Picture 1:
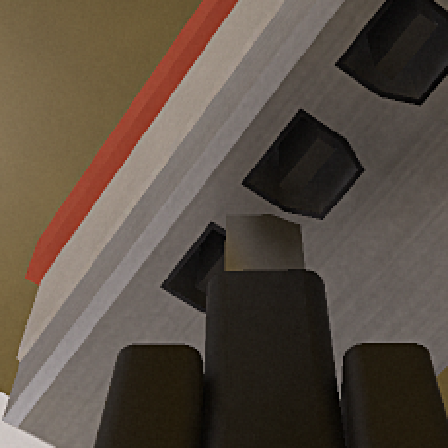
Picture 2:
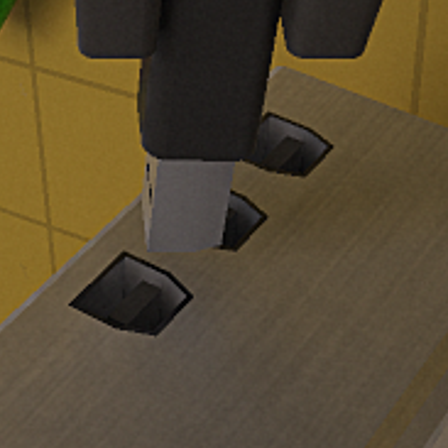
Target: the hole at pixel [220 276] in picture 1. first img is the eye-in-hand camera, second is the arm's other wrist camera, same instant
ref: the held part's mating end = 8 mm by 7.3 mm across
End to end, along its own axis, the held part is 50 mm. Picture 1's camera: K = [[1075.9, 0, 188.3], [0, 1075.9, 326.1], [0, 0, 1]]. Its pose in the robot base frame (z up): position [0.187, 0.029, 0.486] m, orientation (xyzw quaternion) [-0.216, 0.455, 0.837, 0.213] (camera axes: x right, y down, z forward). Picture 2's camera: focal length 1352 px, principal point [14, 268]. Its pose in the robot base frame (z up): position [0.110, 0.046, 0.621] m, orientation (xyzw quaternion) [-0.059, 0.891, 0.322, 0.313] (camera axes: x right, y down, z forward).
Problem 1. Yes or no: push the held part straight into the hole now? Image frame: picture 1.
No. Roll the held part 37° clockwise, as seen from its tail end. Move the held part 4.3 mm to the left and 5.9 mm away from the viewer. Then guide it straight in.
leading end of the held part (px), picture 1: [263, 248]
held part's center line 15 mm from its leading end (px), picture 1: [266, 333]
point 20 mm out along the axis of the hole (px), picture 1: [213, 391]
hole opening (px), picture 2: [135, 296]
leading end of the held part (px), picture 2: [180, 227]
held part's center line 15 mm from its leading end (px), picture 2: [198, 102]
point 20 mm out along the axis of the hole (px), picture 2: [150, 131]
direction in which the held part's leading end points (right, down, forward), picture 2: [-0.02, 0.74, 0.67]
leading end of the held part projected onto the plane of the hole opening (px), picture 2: [177, 258]
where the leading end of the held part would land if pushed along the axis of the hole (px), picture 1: [263, 229]
